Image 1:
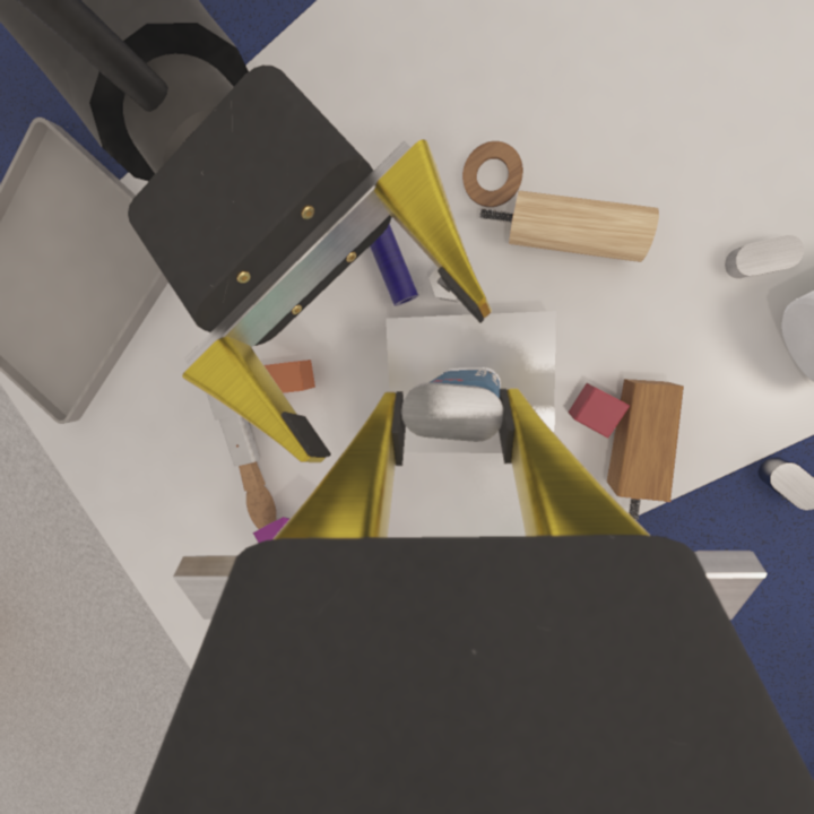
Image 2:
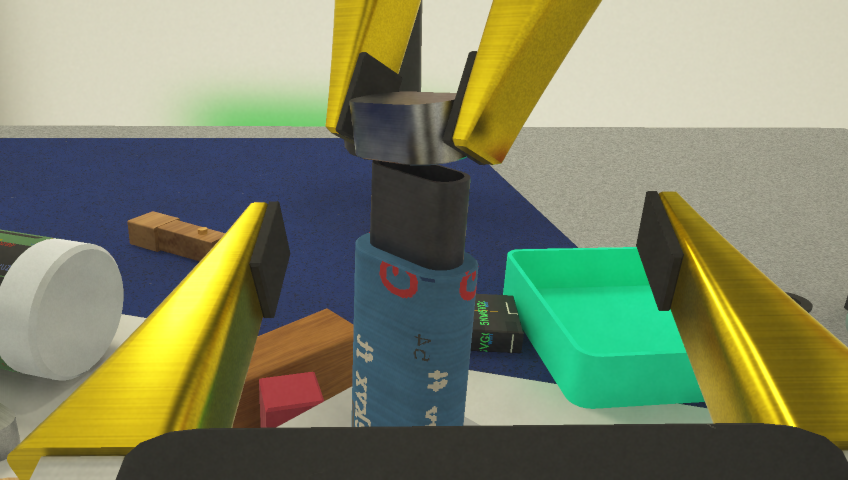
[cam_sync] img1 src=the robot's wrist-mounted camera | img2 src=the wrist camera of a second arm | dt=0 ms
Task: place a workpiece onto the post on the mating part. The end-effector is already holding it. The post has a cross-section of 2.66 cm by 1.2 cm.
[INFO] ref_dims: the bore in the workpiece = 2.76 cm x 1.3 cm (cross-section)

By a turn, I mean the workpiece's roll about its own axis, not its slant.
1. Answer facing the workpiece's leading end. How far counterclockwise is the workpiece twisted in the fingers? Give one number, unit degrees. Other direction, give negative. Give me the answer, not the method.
6.5
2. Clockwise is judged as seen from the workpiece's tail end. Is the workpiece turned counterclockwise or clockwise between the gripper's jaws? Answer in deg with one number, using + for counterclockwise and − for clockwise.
-6.5
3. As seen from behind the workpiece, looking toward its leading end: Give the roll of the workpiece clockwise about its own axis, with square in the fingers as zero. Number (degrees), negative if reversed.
6.5
